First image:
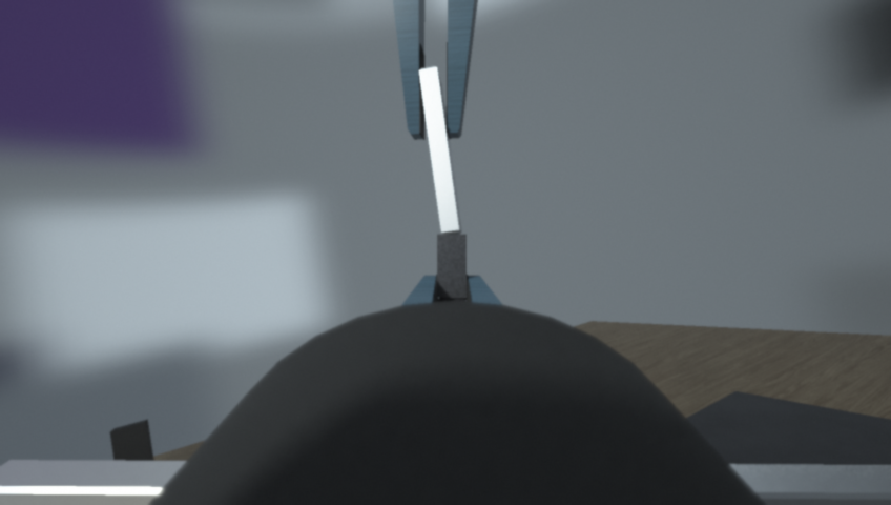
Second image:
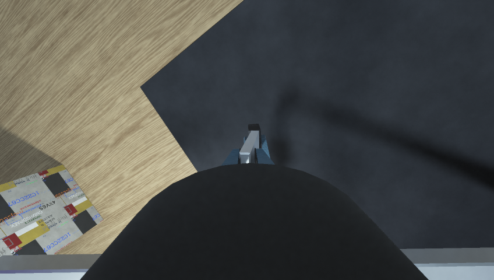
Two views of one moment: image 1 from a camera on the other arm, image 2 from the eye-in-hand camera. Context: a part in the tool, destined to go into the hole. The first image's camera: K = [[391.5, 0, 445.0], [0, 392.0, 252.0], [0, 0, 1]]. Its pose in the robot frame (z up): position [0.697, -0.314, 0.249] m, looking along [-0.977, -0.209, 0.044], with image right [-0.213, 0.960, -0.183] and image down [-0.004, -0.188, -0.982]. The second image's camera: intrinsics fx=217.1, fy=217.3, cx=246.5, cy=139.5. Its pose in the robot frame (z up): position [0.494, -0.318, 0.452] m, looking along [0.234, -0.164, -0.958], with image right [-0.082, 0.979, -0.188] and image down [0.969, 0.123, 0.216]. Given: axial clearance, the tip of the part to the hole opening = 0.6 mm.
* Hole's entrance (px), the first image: [452, 235]
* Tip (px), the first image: [452, 234]
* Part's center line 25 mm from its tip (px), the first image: [444, 173]
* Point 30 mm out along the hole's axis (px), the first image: [452, 161]
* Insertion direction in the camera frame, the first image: [0.00, 1.00, 0.00]
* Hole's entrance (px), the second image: [255, 141]
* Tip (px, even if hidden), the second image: [255, 139]
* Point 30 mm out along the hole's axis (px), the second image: [257, 150]
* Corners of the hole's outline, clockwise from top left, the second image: [249, 132], [259, 131], [260, 150], [251, 151]
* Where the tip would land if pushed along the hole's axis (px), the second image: [255, 139]
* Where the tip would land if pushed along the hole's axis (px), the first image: [452, 235]
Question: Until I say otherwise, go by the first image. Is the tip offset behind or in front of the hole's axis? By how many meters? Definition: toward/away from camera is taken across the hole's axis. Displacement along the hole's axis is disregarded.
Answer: 0.0019 m behind
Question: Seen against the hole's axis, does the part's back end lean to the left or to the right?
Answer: Left
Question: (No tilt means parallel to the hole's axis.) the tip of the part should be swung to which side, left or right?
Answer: left
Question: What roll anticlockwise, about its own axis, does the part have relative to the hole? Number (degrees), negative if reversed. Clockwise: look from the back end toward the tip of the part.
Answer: -4.3
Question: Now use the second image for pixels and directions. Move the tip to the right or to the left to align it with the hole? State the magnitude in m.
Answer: 0.0002 m right
